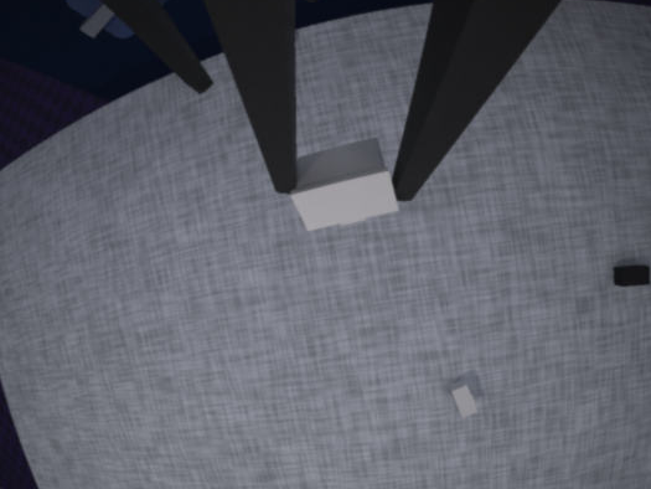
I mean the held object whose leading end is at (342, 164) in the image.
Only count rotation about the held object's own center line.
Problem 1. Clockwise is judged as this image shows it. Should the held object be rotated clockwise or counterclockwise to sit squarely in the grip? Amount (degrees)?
clockwise, 21°
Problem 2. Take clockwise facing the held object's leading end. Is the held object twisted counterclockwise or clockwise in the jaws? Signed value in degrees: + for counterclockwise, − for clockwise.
-21
